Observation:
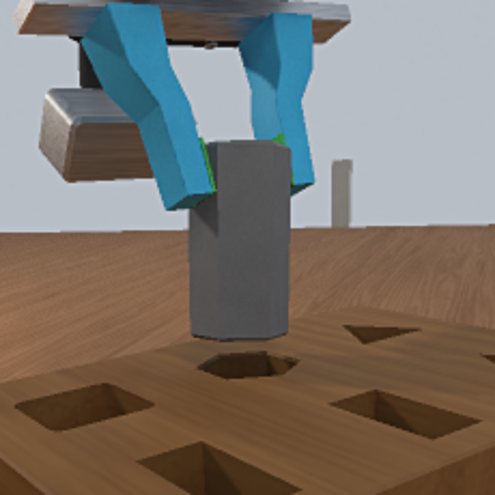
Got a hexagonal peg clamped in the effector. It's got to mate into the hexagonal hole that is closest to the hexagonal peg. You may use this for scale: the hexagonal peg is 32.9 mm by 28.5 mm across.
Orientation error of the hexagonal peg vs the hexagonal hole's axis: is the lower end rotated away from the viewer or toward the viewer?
Toward

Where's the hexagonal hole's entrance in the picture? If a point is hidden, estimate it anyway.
(248, 364)

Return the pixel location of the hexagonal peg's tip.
(239, 336)

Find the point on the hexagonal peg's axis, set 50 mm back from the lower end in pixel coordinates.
(239, 176)

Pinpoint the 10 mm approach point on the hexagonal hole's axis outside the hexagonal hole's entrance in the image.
(247, 335)

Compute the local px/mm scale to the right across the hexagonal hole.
3.0

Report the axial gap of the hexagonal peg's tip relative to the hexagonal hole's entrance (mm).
9.4 mm

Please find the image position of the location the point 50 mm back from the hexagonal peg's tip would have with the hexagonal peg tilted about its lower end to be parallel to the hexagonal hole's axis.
(233, 175)

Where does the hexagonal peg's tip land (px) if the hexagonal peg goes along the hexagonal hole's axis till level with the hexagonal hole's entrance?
(240, 364)
